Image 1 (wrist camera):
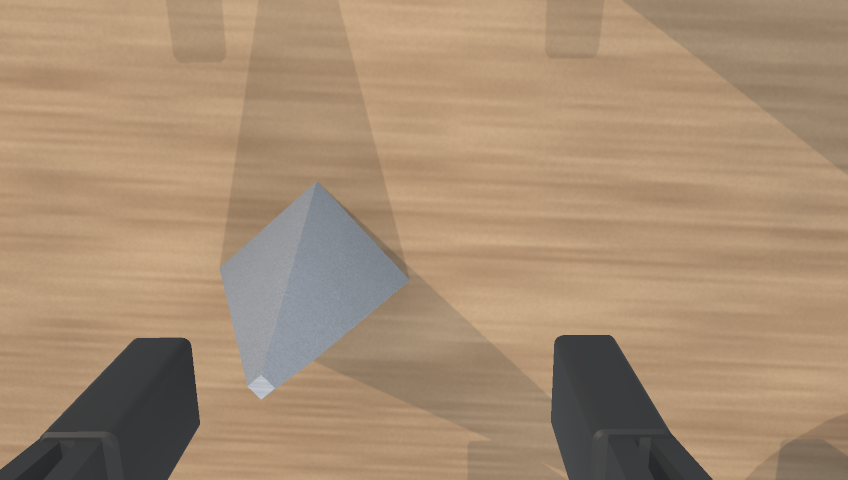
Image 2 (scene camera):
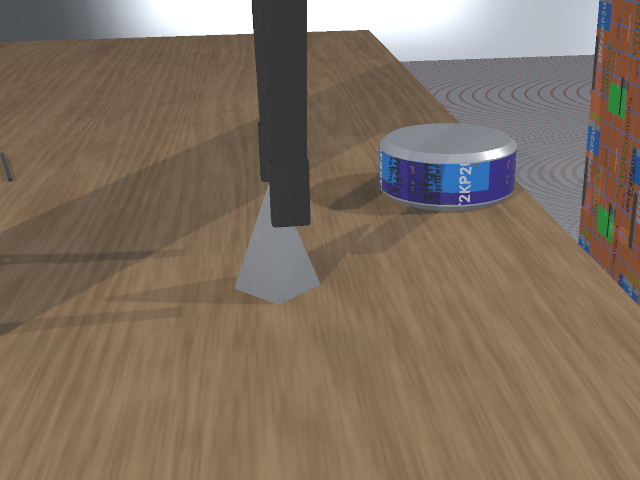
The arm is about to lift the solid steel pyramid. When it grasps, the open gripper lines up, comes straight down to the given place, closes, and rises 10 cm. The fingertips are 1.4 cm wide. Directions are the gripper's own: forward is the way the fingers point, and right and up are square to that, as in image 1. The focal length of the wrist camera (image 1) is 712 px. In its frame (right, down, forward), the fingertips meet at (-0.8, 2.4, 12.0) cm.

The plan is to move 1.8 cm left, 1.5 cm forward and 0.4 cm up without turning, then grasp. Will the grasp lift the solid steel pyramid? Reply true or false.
true

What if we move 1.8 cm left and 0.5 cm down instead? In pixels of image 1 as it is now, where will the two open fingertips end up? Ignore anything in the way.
(93, 412) and (443, 410)

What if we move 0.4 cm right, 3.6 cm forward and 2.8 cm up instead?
(256, 176) and (546, 174)

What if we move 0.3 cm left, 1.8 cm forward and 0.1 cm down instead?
(213, 342) and (523, 340)
